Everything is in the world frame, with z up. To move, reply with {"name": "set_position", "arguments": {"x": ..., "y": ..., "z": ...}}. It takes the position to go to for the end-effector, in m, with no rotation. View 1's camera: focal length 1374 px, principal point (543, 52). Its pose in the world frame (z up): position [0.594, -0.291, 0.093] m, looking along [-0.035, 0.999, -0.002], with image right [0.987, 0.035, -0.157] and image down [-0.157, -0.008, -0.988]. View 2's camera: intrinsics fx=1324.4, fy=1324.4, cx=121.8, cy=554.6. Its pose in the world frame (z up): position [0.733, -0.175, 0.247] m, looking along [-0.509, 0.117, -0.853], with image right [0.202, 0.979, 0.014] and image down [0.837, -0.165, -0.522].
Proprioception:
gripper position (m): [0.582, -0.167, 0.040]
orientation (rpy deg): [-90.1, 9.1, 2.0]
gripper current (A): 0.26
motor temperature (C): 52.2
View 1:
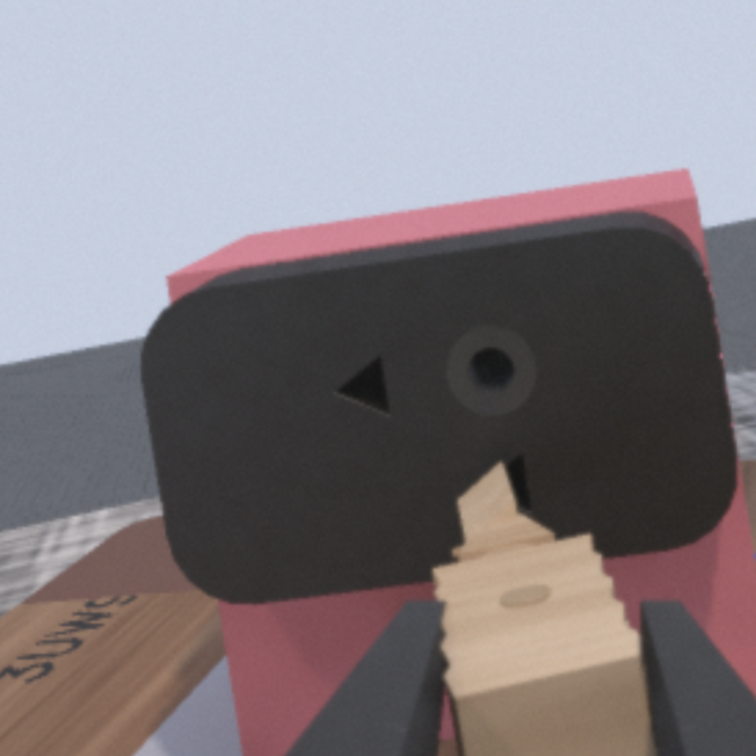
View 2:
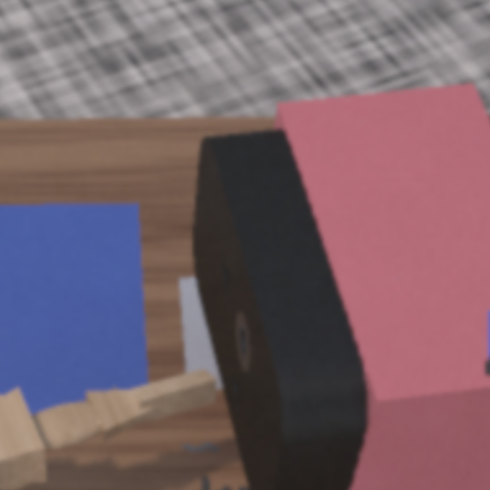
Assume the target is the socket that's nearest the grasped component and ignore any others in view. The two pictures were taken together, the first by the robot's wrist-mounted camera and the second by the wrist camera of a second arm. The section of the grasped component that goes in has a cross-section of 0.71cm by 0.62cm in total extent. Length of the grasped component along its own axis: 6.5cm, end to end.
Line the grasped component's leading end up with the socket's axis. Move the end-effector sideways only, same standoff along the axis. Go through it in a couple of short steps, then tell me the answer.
Now at [0.582, -0.167, 0.040]
Move by [0.002, 0.000, -0.001]
x: 0.582 + 0.002 = 0.584
y: -0.167 + 0.000 = -0.167
z: 0.040 - 0.001 = 0.039
=> {"name": "set_position", "arguments": {"x": 0.584, "y": -0.167, "z": 0.039}}
